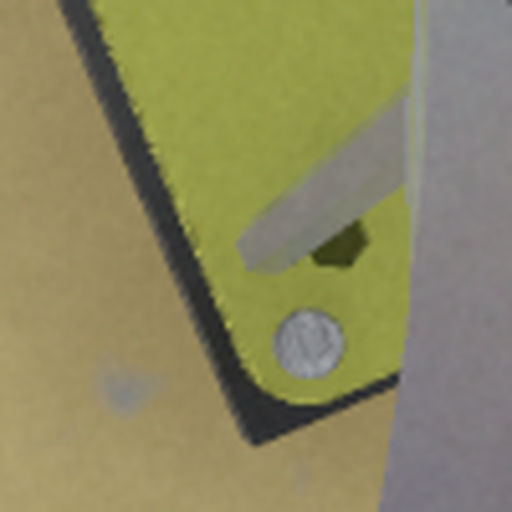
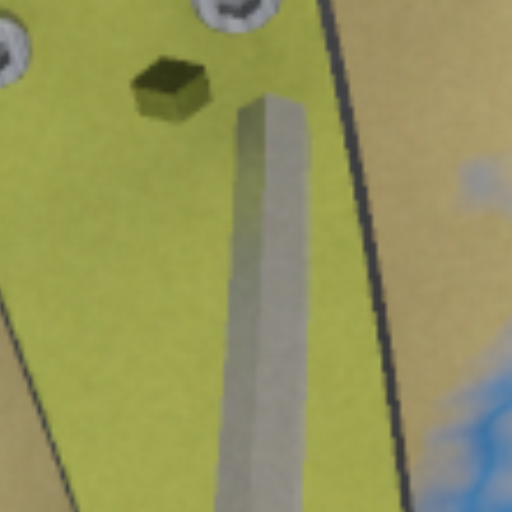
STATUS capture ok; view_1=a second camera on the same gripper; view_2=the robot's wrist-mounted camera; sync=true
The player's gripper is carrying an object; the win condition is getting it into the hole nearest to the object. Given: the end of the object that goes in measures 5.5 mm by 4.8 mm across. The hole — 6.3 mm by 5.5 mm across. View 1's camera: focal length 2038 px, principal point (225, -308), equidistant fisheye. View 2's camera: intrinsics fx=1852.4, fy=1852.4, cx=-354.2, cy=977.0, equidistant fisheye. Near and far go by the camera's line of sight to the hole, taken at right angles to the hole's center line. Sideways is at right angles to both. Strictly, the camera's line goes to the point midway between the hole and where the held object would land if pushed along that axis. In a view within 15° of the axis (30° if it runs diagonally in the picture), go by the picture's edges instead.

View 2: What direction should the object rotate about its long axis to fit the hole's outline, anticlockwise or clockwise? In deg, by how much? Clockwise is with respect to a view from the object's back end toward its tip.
1.3° clockwise
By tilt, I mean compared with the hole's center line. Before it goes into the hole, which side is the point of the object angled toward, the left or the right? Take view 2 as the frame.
It's angled toward the right.
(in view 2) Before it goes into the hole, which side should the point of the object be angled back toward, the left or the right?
It should be angled back toward the left.
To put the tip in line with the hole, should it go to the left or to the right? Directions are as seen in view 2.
left
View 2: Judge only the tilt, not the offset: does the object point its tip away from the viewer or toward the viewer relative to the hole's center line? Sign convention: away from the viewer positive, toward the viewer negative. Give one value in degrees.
-4.3
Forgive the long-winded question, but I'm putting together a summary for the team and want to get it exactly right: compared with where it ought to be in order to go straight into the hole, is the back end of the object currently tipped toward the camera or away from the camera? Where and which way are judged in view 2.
Away
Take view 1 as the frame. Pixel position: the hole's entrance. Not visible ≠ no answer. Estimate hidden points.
(336, 236)
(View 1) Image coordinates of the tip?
(264, 247)
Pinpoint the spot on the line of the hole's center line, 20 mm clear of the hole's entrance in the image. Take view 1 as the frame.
(364, 227)
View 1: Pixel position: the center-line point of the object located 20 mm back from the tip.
(325, 198)
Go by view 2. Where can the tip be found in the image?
(273, 118)
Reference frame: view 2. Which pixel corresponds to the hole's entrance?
(171, 90)
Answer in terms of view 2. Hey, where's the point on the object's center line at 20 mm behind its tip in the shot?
(267, 329)
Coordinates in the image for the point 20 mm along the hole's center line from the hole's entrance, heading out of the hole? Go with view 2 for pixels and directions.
(216, 269)
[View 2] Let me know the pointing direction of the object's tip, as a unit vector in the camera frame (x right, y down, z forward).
[0.21, -0.93, 0.31]
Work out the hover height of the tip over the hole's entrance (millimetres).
3.5
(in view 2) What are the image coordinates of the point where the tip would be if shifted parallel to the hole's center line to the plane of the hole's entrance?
(264, 90)
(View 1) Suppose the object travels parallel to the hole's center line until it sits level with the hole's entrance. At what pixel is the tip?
(261, 248)
